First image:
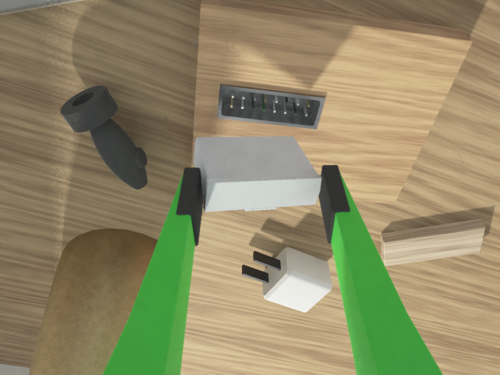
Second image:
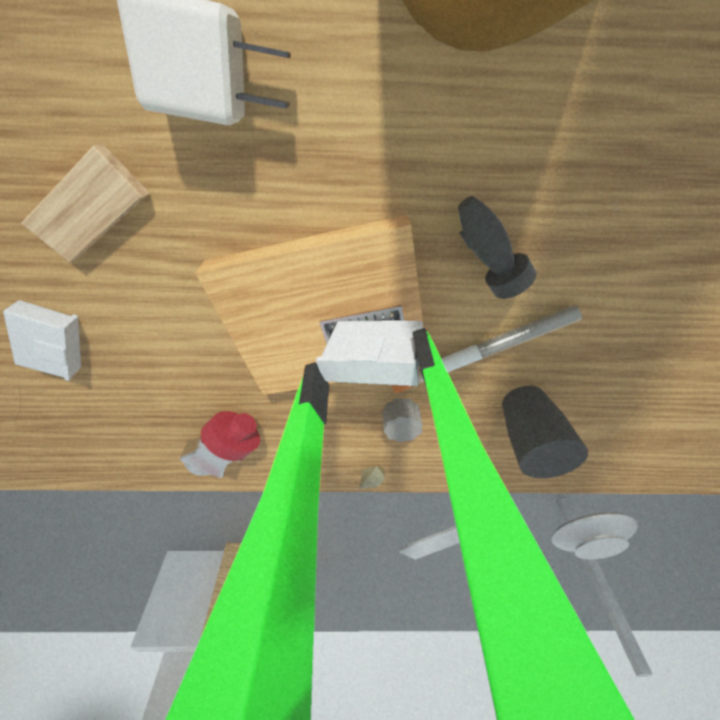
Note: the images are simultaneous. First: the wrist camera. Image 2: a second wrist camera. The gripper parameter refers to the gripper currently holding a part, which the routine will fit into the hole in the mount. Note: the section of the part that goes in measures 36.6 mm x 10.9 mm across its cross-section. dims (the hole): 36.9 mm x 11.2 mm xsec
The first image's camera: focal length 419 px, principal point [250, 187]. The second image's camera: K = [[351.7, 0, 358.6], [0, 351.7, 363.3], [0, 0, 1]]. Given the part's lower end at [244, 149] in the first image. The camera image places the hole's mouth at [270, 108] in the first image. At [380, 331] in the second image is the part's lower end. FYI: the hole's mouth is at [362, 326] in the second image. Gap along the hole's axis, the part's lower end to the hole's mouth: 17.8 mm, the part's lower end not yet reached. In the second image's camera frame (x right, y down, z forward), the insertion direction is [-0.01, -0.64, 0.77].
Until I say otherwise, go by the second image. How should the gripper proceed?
Swing the part's tail end 15° right and 3° toward the camera, pivoting on its leading end. Move the part 7.7 mm left and 9.0 mm away from the camera. Then slide it straight in.

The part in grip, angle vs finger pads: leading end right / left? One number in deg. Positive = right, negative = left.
15

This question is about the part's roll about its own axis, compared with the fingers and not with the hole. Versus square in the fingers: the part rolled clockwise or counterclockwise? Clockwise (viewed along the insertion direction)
clockwise

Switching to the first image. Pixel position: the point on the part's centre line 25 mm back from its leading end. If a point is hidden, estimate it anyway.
[265, 193]

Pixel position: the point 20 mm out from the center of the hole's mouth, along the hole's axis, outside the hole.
[272, 137]

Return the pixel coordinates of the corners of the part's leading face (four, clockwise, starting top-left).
[195, 136], [294, 135], [288, 160], [192, 162]

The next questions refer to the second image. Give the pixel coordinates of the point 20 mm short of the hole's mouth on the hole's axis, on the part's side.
[363, 352]

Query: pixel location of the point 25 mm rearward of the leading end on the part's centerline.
[366, 371]

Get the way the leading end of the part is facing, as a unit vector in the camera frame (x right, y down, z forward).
[0.24, -0.68, 0.69]

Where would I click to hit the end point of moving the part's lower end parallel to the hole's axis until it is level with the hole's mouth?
[378, 309]

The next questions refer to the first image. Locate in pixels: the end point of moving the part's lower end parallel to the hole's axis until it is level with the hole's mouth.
[244, 123]

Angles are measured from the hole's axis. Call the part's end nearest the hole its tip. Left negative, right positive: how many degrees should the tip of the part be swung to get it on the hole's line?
15°
